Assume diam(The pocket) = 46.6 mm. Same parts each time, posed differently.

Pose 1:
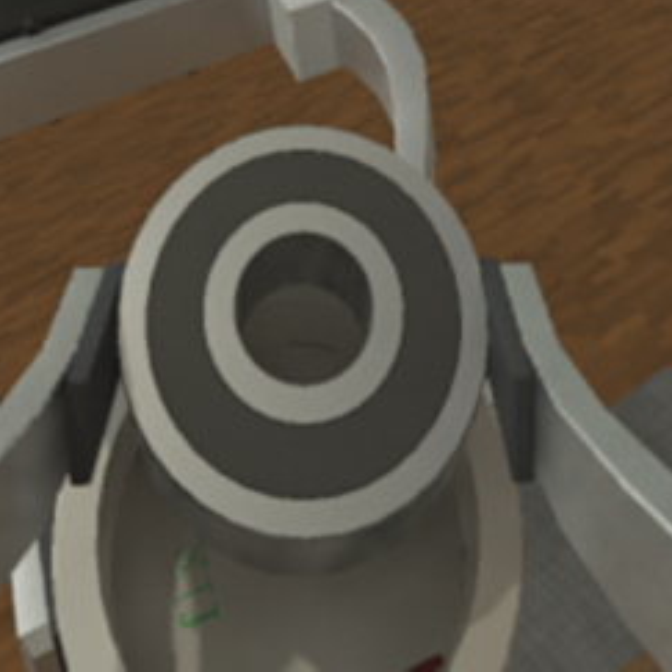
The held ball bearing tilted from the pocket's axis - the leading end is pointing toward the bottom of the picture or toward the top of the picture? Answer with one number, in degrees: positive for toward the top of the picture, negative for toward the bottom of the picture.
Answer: 0
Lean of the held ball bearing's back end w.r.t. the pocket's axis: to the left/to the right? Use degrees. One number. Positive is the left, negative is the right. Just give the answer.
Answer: 0
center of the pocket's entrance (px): (288, 507)

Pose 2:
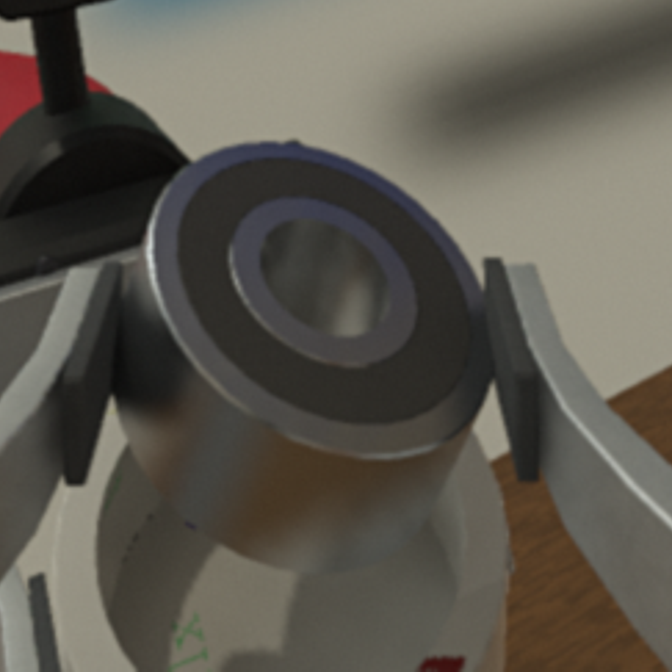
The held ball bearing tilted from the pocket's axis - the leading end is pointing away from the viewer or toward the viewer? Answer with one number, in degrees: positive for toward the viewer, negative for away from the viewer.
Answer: -1
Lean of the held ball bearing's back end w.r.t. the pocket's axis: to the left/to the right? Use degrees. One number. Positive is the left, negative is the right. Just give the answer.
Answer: -20
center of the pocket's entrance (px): (280, 512)

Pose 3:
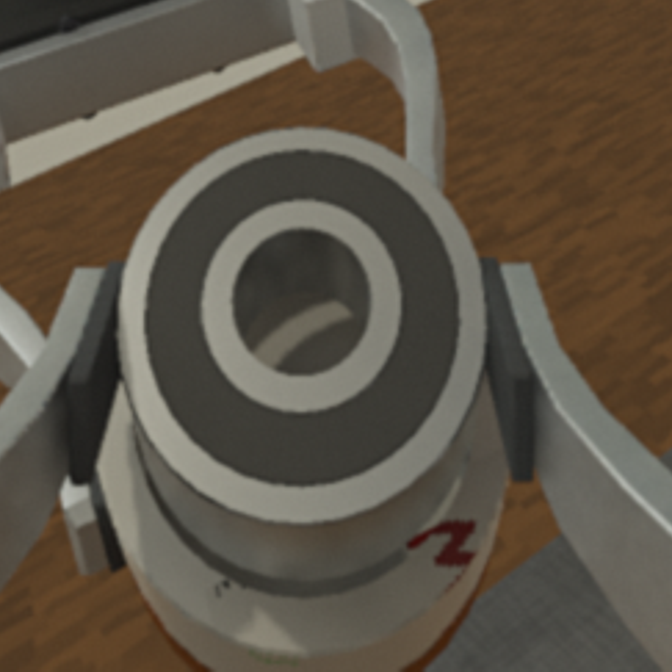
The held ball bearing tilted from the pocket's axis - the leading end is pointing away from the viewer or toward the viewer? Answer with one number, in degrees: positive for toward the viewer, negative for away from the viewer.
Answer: 0
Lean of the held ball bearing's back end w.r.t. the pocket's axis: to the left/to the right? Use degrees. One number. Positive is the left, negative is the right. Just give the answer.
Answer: 0
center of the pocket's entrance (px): (303, 376)

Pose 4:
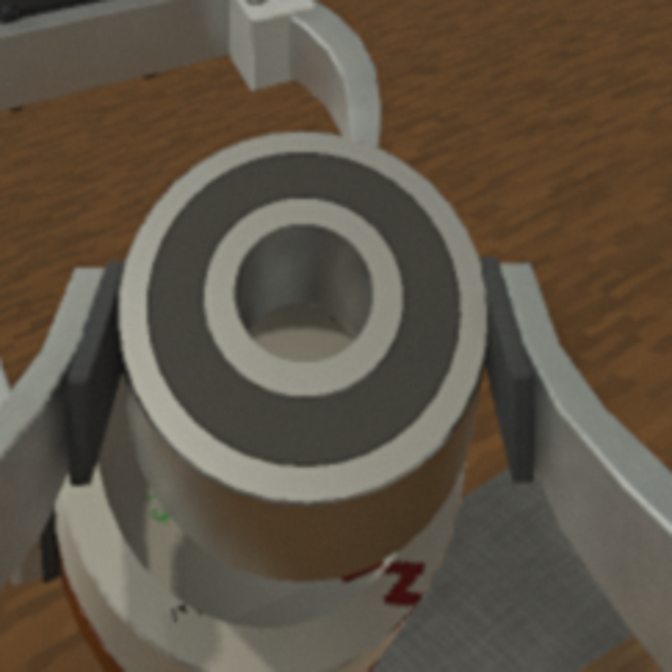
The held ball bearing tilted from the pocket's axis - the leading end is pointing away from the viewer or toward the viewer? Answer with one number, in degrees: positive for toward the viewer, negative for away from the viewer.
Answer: 4
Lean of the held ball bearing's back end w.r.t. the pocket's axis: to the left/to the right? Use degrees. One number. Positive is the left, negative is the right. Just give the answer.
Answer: 9
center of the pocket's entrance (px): (265, 407)

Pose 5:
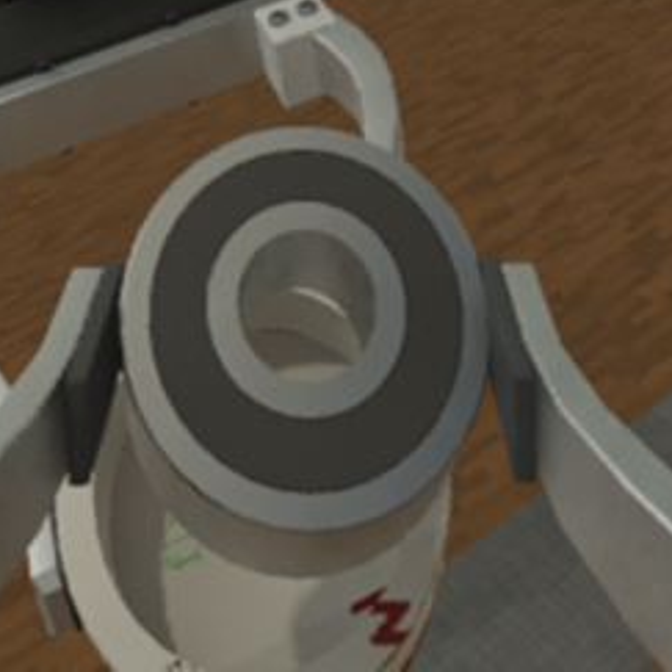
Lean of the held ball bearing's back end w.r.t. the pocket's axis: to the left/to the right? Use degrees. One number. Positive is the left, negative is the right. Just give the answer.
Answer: -6
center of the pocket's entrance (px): (254, 458)

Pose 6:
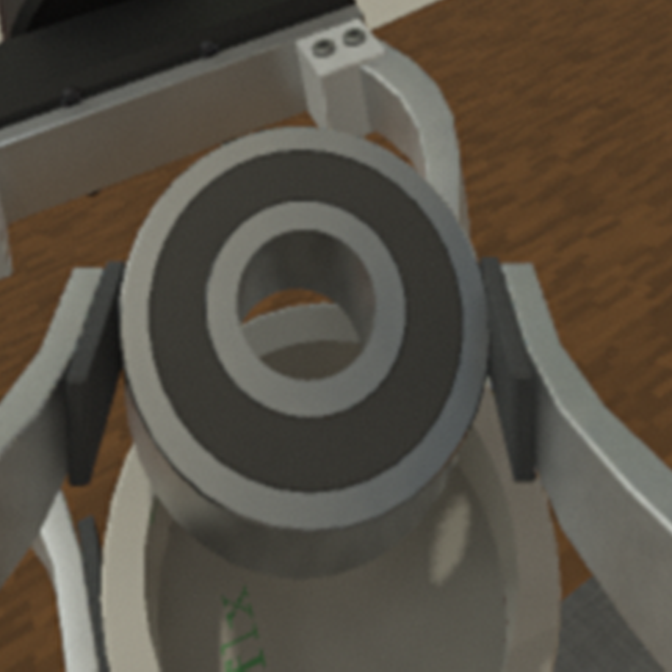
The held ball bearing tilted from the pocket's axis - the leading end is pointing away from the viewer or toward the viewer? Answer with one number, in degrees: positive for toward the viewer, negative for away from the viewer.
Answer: -2
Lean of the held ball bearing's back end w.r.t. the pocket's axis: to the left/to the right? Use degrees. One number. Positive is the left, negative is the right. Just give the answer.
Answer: -5
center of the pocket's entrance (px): (329, 543)
